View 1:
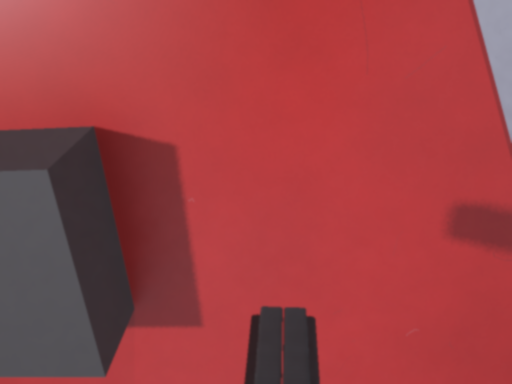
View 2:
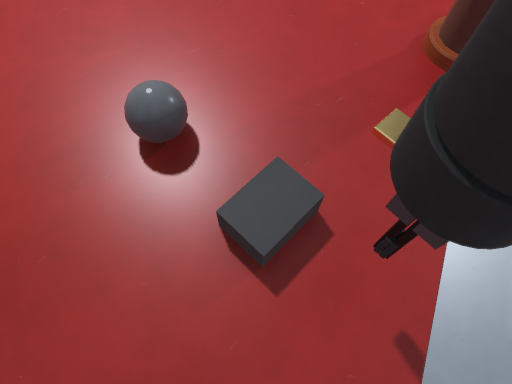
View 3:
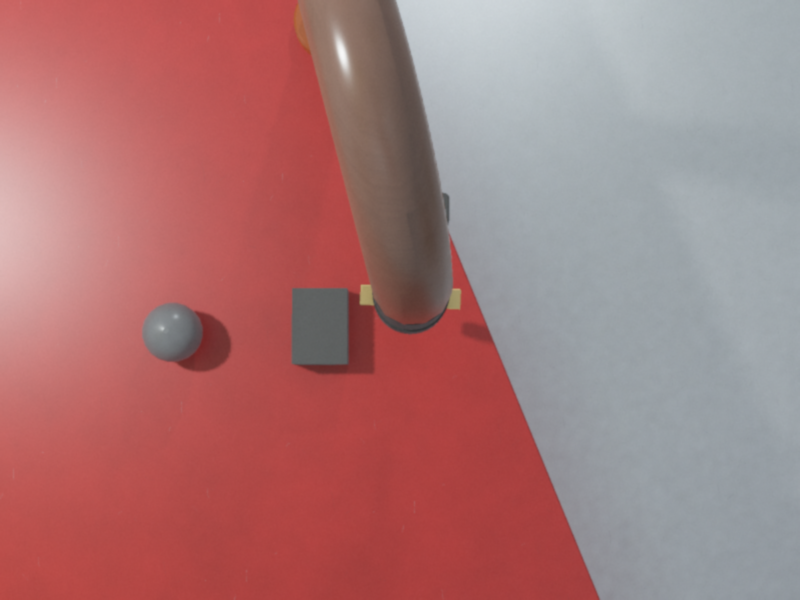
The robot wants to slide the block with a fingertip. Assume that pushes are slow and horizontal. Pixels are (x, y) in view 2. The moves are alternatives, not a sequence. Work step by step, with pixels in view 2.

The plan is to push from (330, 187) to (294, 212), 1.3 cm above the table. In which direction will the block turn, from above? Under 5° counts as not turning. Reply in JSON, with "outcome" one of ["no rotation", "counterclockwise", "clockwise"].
Center of mass: (270, 210)
Looking along the push, its line passes 1.4 cm left of the center of mass.
Pushing on the left turns it clockwise.
Answer: {"outcome": "clockwise"}

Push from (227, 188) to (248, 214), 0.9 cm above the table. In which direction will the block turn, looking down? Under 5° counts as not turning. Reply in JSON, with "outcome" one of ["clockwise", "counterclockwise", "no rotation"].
Center of mass: (270, 210)
Looking along the push, its line passes 1.7 cm right of the center of mass.
Pushing on the right turns it counterclockwise.
Answer: {"outcome": "counterclockwise"}

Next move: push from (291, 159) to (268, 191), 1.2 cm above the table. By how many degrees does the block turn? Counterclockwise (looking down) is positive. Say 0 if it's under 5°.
Center of mass: (270, 210)
Looking along the push, its line passes 1.3 cm right of the center of mass.
Pushing on the right turns it counterclockwise.
Answer: 11

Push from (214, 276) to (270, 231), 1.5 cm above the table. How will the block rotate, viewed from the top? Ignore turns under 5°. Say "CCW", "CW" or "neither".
Center of mass: (270, 210)
Looking along the push, its line passes 1.6 cm right of the center of mass.
Pushing on the right turns it counterclockwise.
Answer: CCW

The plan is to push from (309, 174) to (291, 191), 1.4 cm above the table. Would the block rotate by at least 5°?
Center of mass: (270, 210)
The line of the push goes through the center of mass.
That leaves almost no lever to turn it.
Answer: No.
